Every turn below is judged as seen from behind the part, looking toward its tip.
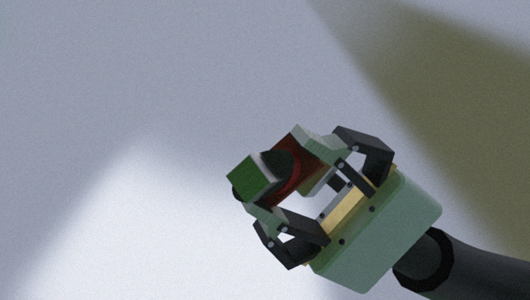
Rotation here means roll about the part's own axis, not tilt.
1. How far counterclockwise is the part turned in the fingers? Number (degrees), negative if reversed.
+10
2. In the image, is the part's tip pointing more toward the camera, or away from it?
toward
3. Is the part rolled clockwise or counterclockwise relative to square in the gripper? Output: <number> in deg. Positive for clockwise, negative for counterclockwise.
-10
